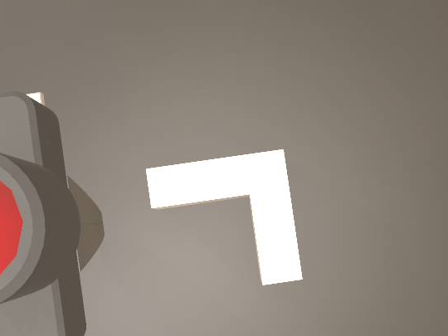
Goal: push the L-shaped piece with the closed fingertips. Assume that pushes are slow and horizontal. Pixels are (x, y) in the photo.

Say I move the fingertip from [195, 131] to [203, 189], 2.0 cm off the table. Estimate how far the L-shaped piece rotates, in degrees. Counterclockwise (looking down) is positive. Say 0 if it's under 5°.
14

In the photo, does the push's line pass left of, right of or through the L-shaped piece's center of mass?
Left of it

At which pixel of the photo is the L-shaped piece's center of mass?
[240, 202]

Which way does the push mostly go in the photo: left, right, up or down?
down
